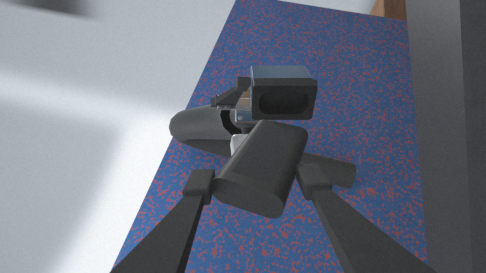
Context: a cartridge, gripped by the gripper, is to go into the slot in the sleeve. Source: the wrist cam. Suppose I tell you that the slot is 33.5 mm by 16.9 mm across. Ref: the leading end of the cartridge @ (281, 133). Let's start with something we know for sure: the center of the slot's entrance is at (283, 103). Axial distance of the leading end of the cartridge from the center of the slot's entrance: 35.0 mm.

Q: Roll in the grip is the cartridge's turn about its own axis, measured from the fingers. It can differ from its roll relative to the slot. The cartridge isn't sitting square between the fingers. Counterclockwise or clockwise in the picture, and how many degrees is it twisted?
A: Clockwise, 5°
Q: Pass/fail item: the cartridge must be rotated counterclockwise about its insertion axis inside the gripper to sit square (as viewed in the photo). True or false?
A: True
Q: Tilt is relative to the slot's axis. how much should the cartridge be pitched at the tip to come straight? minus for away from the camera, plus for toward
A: +12°
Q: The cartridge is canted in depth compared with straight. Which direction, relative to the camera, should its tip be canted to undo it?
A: Toward the camera
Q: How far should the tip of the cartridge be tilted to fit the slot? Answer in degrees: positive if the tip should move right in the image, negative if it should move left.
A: -20°
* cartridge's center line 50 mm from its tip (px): (249, 191)
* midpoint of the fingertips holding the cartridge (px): (255, 173)
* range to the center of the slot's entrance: 16.8 cm
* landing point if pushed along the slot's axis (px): (274, 103)
